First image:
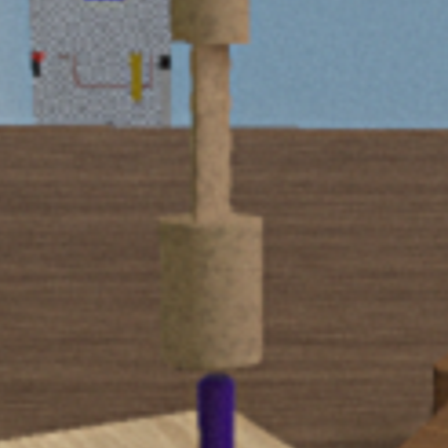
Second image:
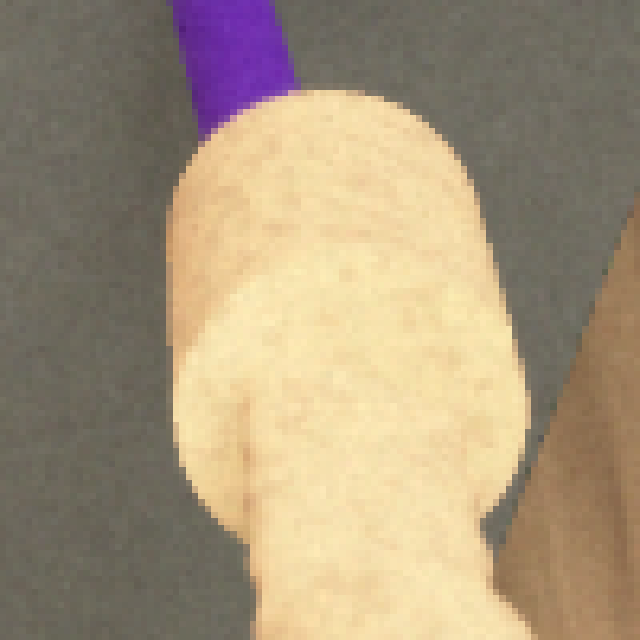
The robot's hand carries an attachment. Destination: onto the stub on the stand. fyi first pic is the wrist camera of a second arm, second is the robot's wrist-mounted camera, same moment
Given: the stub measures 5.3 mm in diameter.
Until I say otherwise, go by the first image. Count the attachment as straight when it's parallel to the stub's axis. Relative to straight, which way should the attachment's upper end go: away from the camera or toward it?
Its upper end should go toward the camera.
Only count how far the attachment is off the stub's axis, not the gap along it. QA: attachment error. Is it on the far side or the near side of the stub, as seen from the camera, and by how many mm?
Near side, 1.7 mm
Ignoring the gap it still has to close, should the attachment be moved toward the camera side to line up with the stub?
No
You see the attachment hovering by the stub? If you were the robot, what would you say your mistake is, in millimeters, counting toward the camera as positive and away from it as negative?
+1.7 mm
